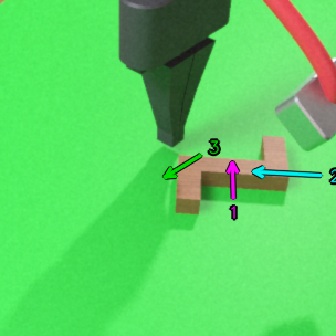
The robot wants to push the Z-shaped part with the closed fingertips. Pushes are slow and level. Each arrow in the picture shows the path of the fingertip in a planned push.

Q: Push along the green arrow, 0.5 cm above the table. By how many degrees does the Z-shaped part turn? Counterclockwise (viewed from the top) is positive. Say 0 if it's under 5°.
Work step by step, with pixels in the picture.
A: The push goes from (200, 155) to (165, 176).
In the picture, it goes mostly left.
The center of mass is at (232, 173).
The push's line passes above the center of mass.
Pushing left, above the center of mass, turns it counterclockwise.
Answer: 17
